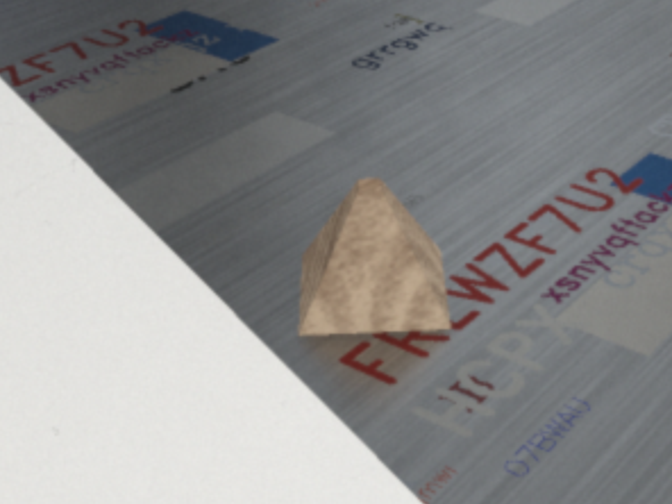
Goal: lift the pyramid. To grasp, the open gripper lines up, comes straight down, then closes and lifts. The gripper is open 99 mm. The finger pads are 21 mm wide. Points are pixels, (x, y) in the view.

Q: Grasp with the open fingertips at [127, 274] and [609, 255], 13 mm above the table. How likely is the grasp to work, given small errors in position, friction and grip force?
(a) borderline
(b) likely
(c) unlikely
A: a
